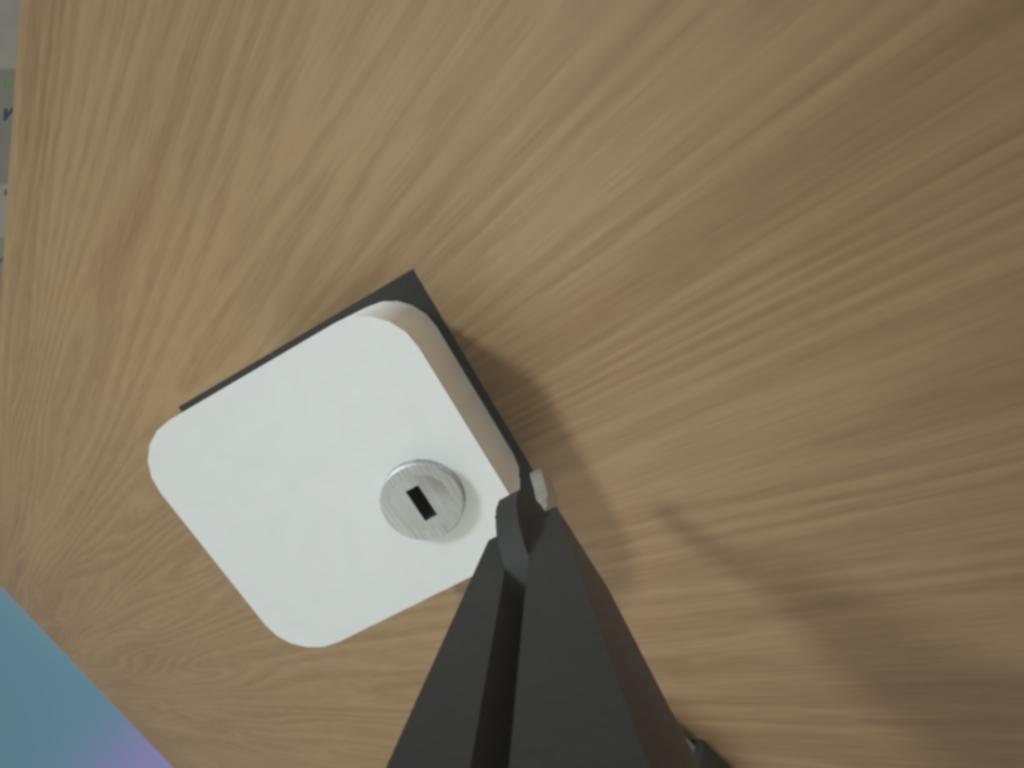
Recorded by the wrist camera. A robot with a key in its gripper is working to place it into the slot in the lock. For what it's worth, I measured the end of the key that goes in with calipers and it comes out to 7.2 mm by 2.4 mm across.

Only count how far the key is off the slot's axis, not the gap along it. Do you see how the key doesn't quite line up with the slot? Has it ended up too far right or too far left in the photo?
It's ended up too far right.
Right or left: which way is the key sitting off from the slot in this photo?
right
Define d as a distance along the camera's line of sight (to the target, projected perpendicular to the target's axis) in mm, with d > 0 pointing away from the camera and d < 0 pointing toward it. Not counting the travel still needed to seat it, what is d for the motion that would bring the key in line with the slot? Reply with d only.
12
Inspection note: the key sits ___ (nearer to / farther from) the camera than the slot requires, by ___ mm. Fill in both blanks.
Nearer to, 12 mm
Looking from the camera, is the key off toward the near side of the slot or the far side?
Near side
